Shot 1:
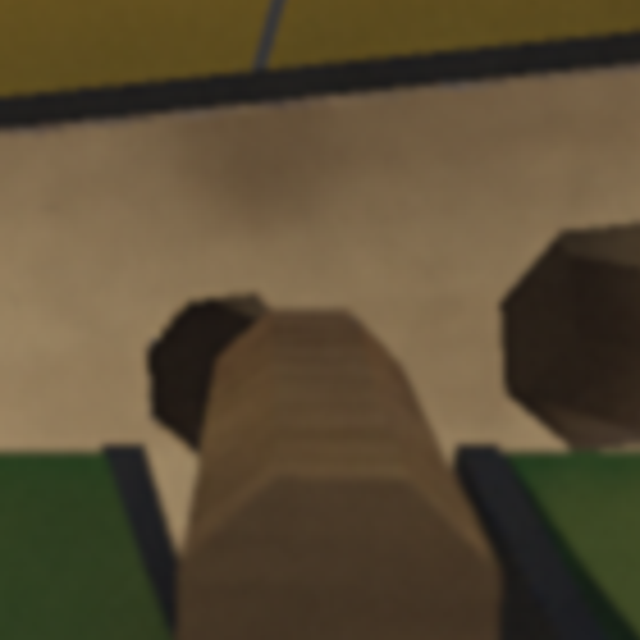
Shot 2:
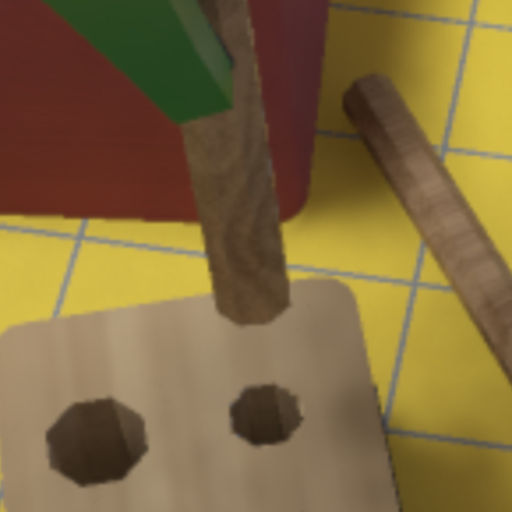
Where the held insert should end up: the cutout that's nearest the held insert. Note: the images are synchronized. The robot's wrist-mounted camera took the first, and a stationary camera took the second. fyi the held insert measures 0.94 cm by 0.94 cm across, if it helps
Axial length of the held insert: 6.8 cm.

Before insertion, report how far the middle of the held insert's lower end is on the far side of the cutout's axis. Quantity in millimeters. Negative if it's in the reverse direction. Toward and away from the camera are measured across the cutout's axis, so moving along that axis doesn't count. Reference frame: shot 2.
0.4

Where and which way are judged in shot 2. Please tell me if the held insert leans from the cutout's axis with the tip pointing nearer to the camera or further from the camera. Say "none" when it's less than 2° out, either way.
Nearer

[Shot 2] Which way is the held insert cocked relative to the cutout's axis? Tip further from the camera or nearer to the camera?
Nearer

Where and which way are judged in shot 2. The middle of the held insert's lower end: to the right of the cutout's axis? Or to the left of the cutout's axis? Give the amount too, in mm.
Right, 1.2 mm

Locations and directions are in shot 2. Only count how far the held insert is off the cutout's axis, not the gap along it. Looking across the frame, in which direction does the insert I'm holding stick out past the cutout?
To the right.

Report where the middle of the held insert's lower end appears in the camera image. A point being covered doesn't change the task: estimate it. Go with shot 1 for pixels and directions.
[307, 398]

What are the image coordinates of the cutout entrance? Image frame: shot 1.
[228, 376]

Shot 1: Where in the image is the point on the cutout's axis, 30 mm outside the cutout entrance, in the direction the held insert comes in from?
[326, 425]

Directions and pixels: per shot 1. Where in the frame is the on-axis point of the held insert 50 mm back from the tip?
[325, 544]

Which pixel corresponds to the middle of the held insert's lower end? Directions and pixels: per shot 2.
[253, 298]

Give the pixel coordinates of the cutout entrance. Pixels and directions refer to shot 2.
[265, 413]

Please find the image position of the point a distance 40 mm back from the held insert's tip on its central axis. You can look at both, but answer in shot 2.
[210, 47]

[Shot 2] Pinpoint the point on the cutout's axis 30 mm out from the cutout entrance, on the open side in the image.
[242, 292]

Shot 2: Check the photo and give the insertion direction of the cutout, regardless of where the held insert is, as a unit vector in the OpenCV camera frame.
[-0.02, 0.45, 0.89]

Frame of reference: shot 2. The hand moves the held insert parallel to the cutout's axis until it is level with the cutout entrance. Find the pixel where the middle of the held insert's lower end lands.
[273, 410]

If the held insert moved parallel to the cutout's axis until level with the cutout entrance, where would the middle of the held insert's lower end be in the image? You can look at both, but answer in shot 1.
[219, 356]
